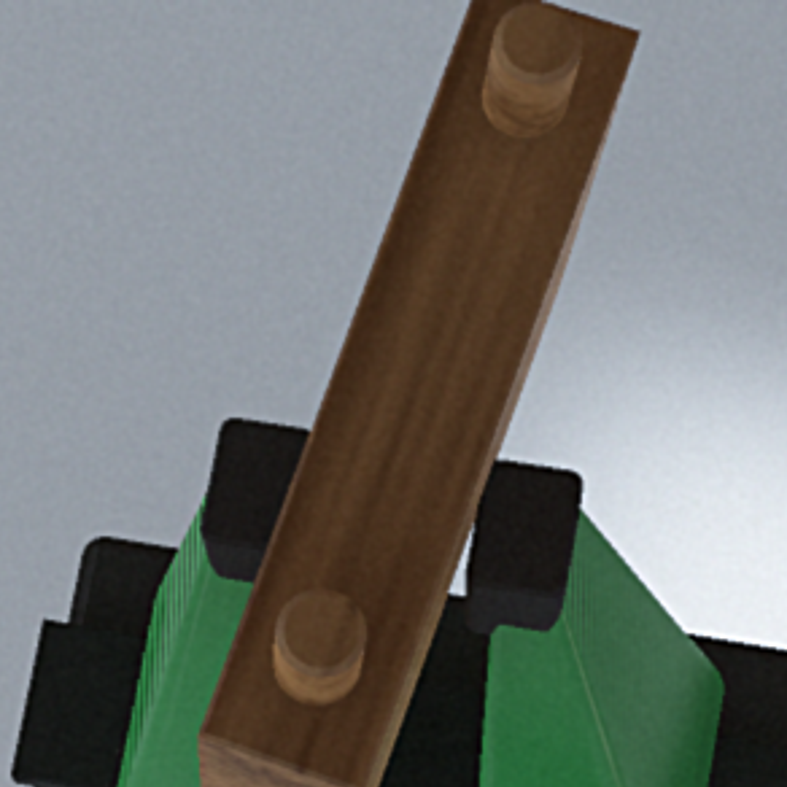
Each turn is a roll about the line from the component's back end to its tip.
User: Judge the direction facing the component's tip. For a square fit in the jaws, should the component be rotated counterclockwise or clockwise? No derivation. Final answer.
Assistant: counterclockwise
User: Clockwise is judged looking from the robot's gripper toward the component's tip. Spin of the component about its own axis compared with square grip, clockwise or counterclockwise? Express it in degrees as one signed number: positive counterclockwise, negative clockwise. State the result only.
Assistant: 9
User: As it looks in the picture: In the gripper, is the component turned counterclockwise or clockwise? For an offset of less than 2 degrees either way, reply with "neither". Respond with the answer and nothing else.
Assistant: clockwise
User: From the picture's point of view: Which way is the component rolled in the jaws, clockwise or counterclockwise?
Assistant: clockwise
